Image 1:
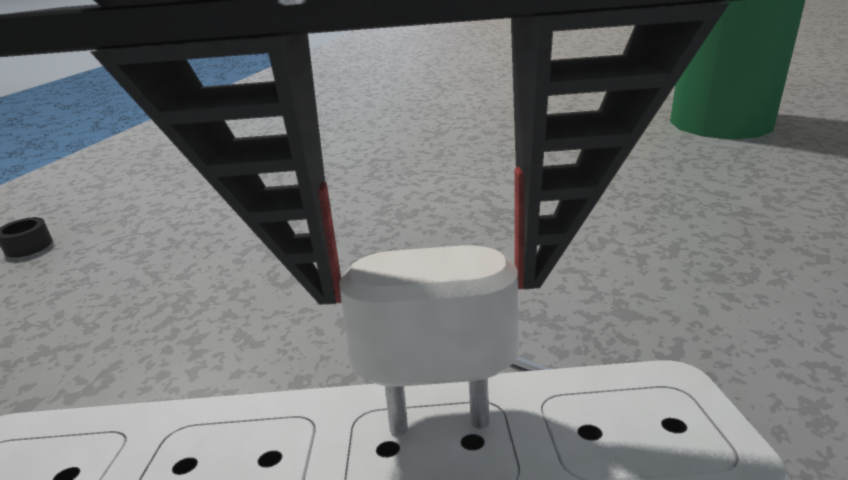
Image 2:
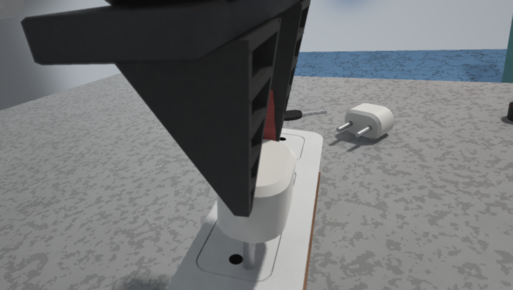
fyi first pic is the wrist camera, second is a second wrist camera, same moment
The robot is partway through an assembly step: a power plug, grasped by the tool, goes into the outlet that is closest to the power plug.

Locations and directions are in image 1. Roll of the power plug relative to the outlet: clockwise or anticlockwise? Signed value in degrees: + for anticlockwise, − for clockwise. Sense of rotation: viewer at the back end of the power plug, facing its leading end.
-1
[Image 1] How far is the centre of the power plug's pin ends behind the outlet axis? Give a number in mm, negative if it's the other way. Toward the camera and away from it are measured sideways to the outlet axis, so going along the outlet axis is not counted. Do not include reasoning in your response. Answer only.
5.7
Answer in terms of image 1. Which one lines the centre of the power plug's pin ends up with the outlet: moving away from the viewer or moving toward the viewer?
Toward
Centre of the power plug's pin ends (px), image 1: [439, 427]
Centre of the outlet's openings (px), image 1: [430, 445]
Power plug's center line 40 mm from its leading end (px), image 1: [427, 269]
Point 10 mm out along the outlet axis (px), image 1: [427, 408]
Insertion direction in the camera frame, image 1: [0.07, 0.94, 0.34]
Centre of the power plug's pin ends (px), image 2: [254, 248]
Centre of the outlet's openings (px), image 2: [242, 242]
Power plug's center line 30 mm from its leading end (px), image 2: [257, 186]
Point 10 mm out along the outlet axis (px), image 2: [242, 223]
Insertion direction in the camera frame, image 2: [-0.03, 0.89, 0.46]
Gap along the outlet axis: 0.2 mm
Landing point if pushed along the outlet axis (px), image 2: [254, 249]
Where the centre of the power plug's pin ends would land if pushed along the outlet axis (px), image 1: [439, 428]
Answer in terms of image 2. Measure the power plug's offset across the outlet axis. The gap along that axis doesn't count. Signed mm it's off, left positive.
-5.0 mm
